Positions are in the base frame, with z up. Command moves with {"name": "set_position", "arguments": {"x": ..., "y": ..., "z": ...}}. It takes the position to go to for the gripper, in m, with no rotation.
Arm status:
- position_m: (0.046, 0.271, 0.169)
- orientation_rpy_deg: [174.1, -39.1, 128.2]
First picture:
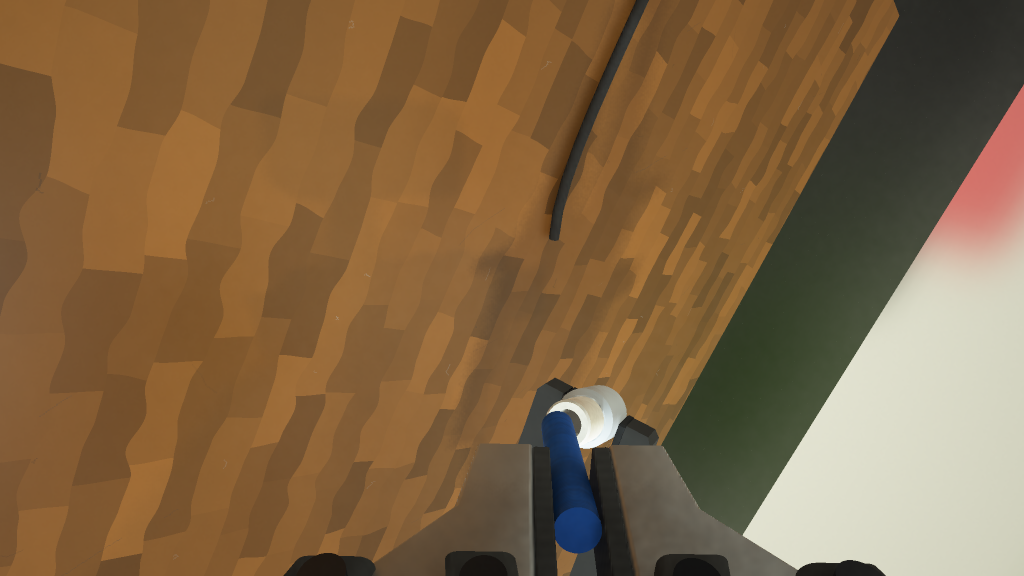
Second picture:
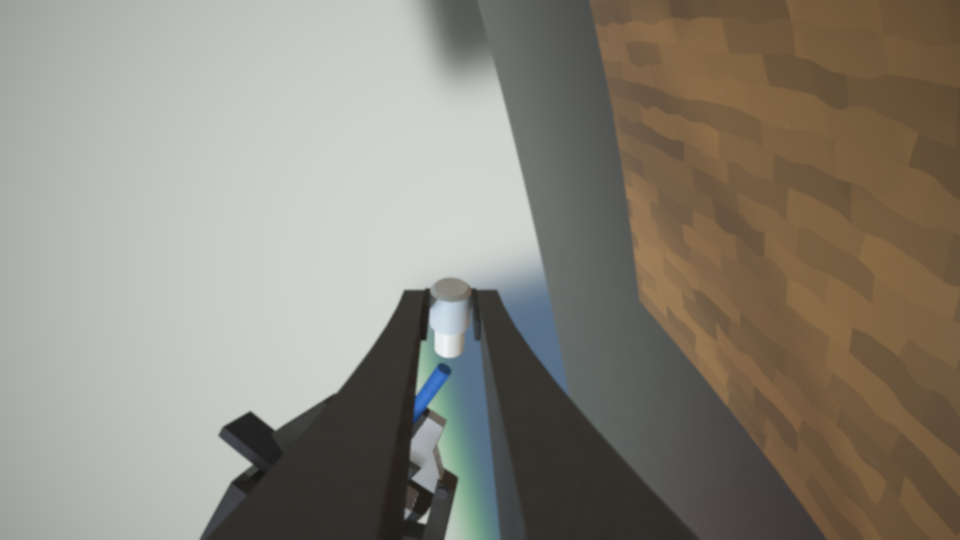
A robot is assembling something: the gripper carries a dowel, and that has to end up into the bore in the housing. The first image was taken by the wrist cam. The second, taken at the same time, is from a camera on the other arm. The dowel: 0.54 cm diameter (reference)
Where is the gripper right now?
(0.046, 0.271, 0.169)
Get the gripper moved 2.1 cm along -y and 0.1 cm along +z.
{"name": "set_position", "arguments": {"x": 0.046, "y": 0.250, "z": 0.170}}
